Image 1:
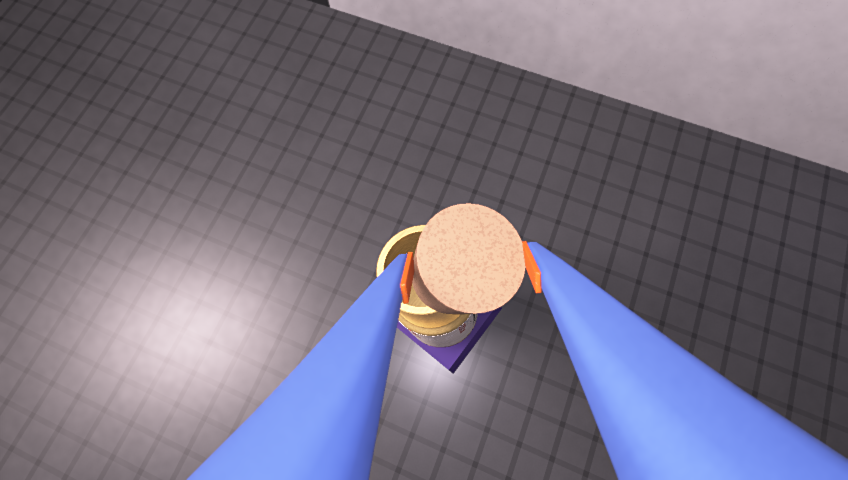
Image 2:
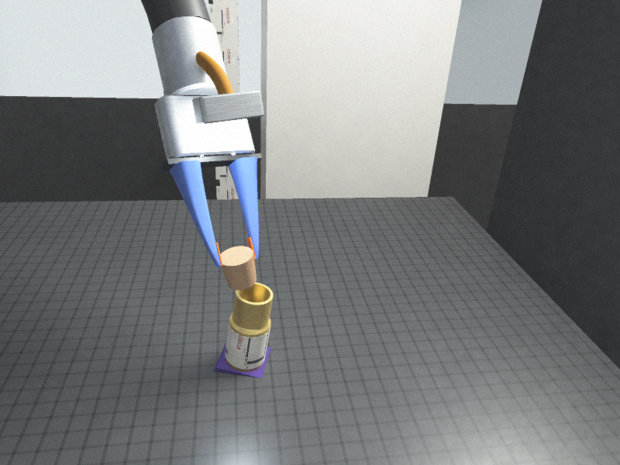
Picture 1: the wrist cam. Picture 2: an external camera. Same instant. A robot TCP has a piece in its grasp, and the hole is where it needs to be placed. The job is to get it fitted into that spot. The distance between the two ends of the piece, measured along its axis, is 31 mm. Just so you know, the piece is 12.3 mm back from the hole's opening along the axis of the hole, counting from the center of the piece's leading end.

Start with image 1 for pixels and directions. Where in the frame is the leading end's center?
[449, 274]
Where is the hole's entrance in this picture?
[422, 267]
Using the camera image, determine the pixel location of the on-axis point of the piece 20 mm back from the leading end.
[463, 264]
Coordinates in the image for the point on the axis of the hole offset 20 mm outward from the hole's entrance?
[414, 251]
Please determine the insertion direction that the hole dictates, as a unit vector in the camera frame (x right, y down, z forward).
[0.13, 0.36, 0.93]
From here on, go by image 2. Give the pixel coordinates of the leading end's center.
[242, 281]
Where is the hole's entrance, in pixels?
[254, 292]
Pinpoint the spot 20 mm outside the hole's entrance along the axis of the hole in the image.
[257, 276]
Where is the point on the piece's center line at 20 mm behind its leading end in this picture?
[238, 265]
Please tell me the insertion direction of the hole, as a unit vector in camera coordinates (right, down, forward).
[-0.18, 0.86, 0.48]
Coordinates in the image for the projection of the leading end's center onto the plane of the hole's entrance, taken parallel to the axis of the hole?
[240, 291]
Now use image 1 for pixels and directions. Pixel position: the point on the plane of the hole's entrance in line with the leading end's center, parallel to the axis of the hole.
[452, 283]
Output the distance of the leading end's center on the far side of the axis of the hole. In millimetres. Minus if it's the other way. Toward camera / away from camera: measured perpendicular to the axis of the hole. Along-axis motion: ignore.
-10
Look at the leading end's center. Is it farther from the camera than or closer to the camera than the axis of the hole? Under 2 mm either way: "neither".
Closer
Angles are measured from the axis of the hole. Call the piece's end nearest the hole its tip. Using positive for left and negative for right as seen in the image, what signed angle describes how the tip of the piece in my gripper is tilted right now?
13°
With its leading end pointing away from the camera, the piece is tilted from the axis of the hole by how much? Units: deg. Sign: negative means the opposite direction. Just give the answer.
11
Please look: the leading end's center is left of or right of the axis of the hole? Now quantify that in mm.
9 mm right
